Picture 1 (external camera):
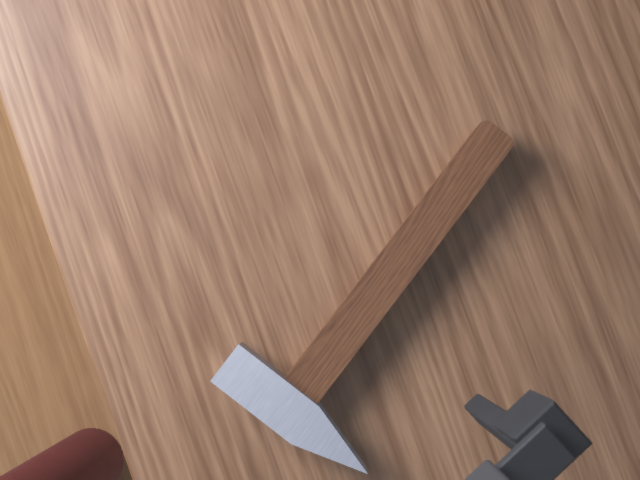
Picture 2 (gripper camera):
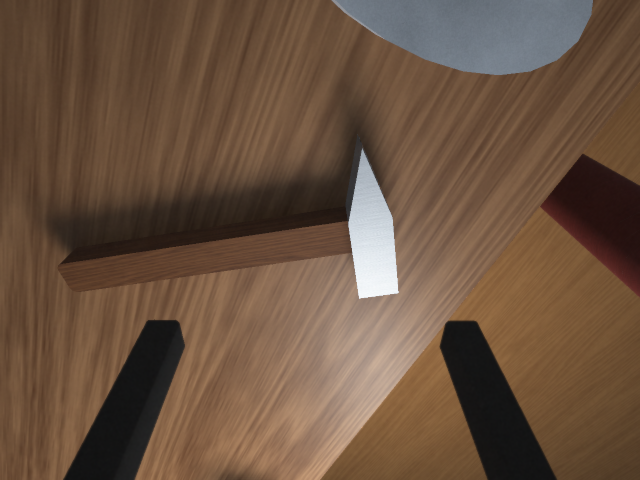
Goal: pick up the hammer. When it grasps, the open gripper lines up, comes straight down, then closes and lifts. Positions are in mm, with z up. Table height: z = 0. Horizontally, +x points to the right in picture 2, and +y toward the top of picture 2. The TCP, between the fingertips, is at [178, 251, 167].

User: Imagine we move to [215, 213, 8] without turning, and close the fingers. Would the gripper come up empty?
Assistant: No.

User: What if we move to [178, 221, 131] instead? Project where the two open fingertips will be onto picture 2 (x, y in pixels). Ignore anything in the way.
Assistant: [221, 320] and [406, 320]

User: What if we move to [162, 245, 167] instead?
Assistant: [136, 343] and [387, 343]

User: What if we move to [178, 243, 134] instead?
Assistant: [212, 283] and [414, 284]

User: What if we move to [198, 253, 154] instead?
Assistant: [253, 295] and [488, 296]

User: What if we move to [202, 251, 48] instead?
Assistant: [285, 179] and [424, 180]

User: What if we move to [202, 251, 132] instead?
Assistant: [271, 263] and [475, 265]

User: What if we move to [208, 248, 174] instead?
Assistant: [279, 352] and [543, 353]

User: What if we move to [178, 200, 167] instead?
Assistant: [209, 428] and [418, 427]
